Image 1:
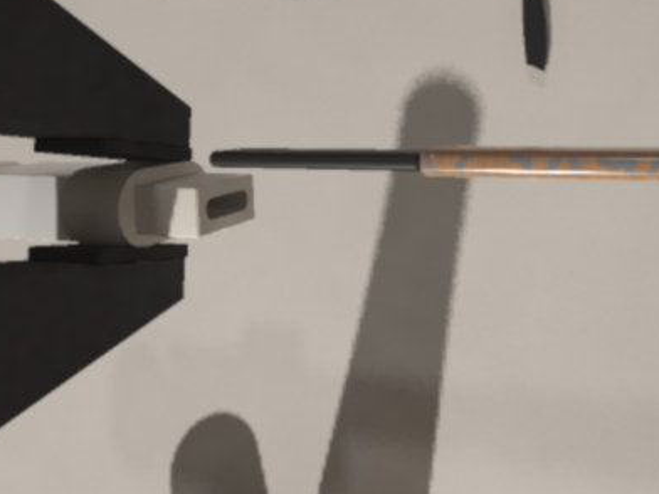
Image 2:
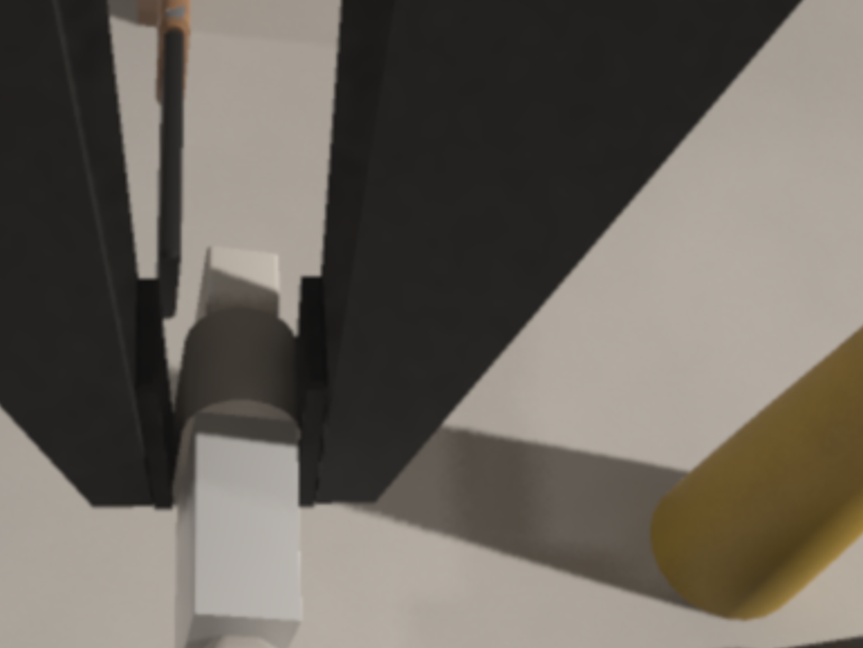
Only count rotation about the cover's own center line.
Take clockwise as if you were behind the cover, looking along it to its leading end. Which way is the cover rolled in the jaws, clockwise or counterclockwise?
Clockwise
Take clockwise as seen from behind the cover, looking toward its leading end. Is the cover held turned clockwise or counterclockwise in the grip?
Clockwise
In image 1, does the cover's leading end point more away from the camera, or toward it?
Toward
